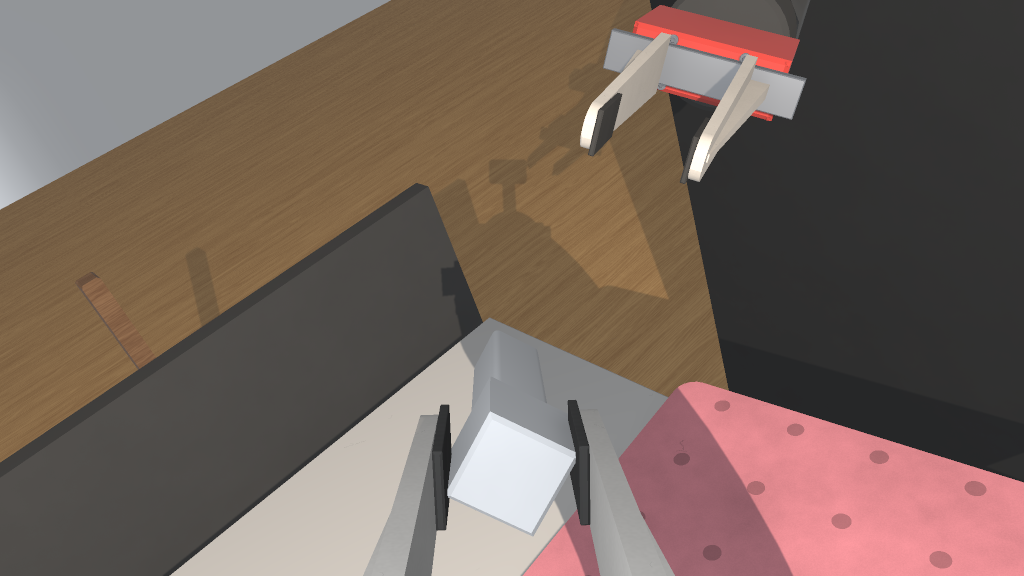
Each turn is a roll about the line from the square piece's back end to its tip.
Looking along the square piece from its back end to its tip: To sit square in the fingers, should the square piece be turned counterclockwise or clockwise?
counterclockwise
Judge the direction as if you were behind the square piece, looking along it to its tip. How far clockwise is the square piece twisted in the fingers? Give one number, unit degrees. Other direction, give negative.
+29
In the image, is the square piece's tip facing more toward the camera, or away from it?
away
